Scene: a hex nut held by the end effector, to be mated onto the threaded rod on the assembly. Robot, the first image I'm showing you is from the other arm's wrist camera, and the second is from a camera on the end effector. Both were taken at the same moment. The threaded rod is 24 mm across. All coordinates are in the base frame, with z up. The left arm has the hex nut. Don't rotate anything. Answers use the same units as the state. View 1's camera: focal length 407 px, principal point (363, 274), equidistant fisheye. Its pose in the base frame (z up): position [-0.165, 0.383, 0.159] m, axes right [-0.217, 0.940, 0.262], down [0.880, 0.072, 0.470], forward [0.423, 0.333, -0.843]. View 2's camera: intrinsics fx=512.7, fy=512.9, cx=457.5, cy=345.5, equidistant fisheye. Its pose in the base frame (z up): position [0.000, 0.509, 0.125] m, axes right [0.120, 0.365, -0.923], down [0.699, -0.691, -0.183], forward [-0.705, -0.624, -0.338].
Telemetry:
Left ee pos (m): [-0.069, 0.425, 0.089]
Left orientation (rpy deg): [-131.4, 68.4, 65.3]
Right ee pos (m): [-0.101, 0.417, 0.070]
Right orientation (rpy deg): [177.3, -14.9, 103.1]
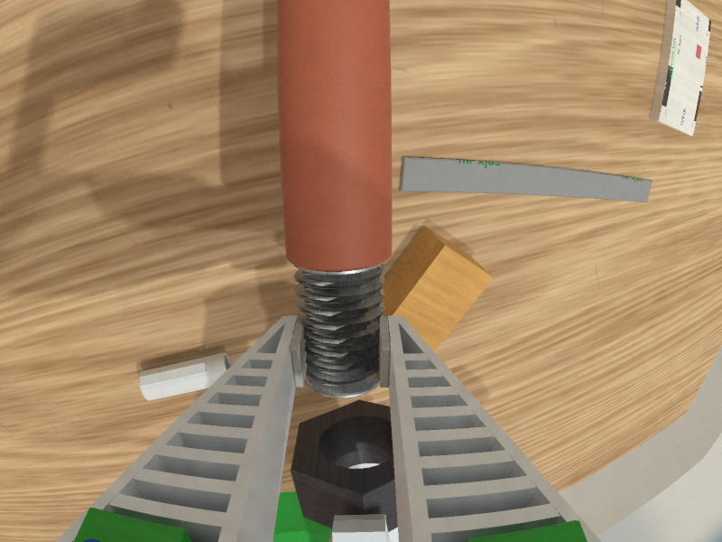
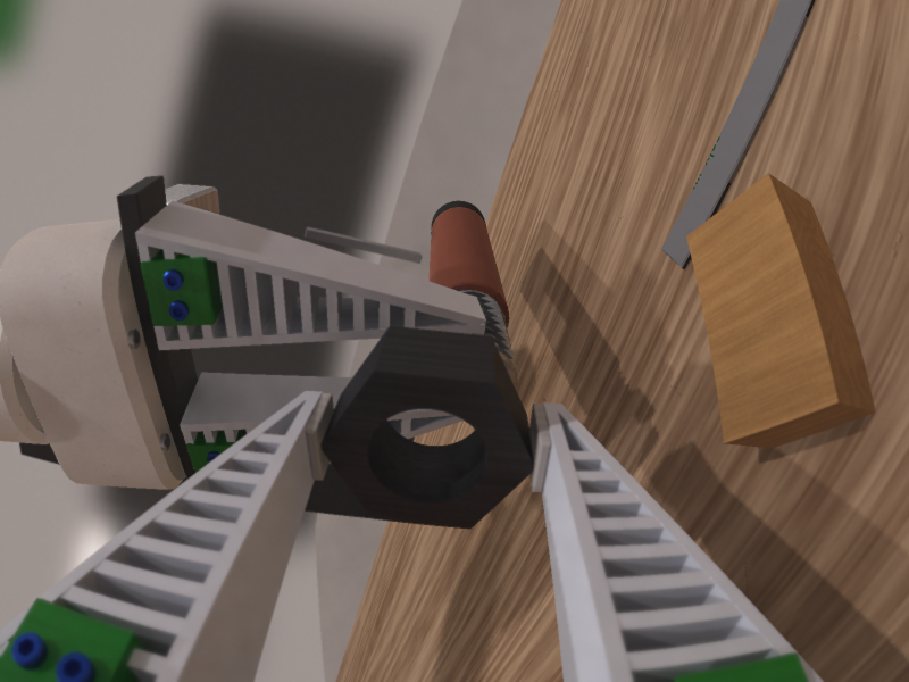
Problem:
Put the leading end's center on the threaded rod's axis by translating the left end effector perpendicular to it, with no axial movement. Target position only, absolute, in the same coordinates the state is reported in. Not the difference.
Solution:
[-0.067, 0.424, 0.077]
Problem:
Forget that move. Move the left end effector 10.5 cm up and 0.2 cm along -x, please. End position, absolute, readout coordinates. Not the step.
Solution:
[-0.071, 0.425, 0.194]
